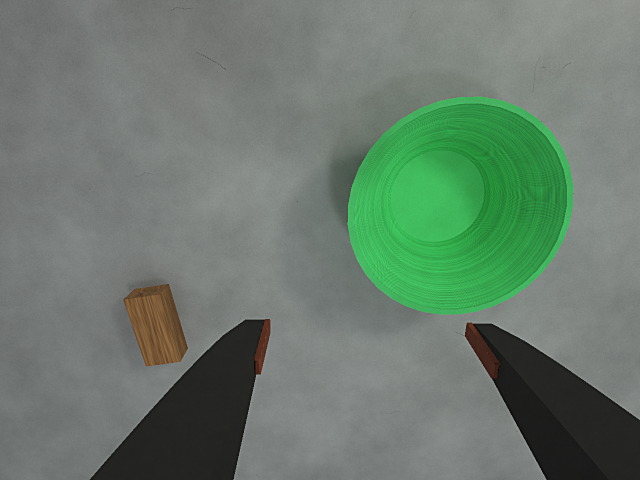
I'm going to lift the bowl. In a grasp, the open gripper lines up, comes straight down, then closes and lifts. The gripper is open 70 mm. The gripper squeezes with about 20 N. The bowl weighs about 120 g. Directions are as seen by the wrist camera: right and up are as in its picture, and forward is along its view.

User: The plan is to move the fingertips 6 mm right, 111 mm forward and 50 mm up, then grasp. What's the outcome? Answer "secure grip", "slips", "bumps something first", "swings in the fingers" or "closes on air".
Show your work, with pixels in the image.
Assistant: Open fingertips: (301, 209) and (411, 211)
Their height above the table: 31 mm
Way in: clear.
The fingers overlap it by 21 mm from their tips.
Width at the pads: 15 mm
Once gripped, the pads press on it about 15° from head-on.
Weight: about 120 g
Center of mass: (445, 203), 57 mm horizontally from the middle of where it's gripped
That's more twist than the pads can resist.
Answer: swings in the fingers

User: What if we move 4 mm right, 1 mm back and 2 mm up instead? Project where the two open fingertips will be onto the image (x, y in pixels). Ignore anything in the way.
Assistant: (282, 319) and (477, 323)

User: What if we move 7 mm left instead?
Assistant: (250, 325) and (444, 328)
